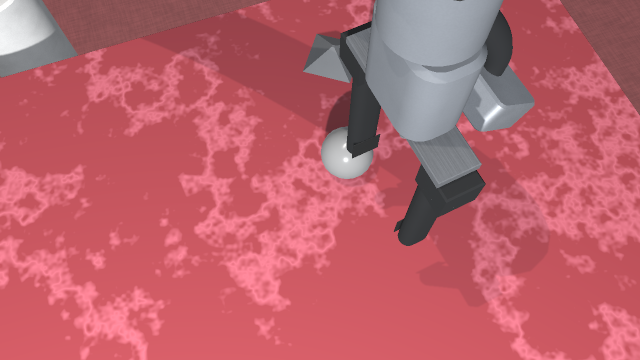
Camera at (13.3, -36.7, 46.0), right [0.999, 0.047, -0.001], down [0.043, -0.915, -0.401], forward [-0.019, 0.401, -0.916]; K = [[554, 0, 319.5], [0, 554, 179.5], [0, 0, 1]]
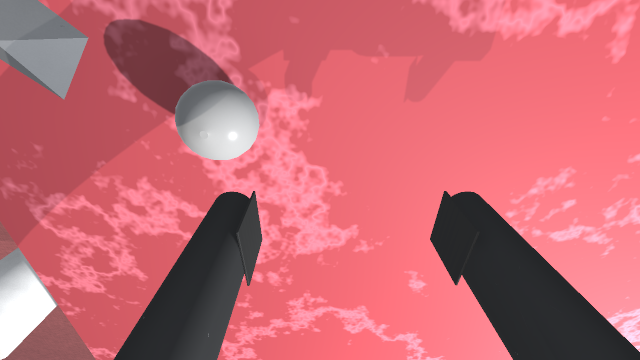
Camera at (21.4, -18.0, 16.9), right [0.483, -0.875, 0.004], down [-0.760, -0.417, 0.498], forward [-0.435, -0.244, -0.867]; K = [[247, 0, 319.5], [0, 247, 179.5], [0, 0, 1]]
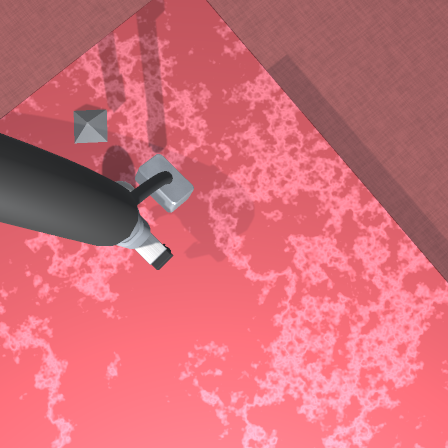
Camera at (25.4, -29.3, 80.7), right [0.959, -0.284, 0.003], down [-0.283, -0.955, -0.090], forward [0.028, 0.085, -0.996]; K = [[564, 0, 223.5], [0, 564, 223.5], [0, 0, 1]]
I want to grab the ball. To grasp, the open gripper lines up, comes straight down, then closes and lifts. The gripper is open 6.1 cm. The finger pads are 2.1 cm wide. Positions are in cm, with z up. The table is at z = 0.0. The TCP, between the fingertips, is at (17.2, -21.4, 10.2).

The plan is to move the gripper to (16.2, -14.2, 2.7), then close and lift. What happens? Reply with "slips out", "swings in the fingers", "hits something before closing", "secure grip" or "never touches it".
secure grip
